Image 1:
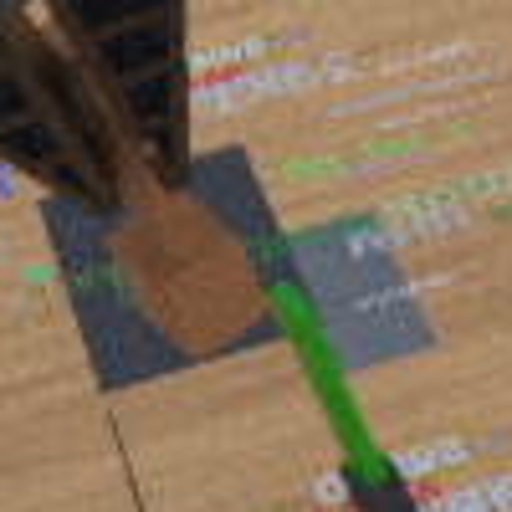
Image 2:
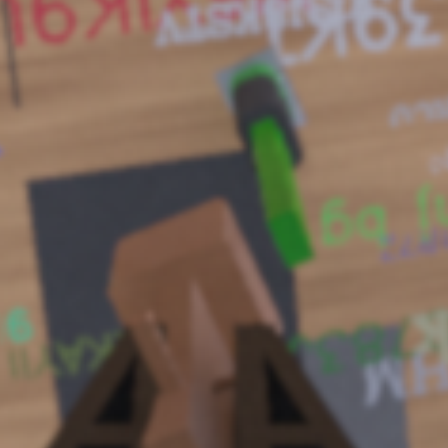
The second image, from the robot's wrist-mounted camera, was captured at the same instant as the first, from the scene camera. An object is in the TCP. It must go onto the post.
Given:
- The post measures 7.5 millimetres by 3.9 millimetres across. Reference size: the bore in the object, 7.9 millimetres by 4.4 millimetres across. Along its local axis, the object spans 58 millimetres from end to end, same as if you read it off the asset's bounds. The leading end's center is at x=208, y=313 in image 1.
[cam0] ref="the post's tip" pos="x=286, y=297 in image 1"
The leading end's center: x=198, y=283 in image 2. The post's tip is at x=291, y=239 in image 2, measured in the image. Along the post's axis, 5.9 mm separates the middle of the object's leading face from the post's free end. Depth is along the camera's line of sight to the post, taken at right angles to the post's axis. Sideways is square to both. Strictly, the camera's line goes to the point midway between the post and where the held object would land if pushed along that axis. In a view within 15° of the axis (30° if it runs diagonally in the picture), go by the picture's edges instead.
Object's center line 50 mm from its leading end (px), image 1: x=87, y=80
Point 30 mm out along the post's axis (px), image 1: x=224, y=168
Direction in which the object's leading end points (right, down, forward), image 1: [0.21, 0.73, 0.65]
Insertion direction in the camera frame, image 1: [0.18, 0.71, 0.68]
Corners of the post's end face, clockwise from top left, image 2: x=265, y=220, x=294, y=207, x=317, y=258, x=289, y=270
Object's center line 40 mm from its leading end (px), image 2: x=198, y=415
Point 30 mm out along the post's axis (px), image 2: x=312, y=332
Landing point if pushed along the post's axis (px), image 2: x=198, y=266
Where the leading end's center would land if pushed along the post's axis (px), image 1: x=220, y=337
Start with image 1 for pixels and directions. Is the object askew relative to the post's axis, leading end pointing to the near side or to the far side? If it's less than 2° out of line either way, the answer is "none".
Near side
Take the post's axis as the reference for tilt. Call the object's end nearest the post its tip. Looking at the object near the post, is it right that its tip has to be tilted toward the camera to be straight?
No
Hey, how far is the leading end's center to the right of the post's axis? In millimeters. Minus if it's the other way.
-12.3
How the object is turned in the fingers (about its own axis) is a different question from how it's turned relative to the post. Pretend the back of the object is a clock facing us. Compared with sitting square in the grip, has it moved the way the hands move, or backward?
It has moved backward, 24°.
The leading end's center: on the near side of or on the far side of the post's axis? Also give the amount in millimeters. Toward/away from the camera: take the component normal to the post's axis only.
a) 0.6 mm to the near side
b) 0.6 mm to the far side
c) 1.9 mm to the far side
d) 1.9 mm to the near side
d
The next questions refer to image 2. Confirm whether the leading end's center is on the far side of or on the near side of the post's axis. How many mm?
Far side, 2.1 mm
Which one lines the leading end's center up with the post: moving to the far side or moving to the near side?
Near side
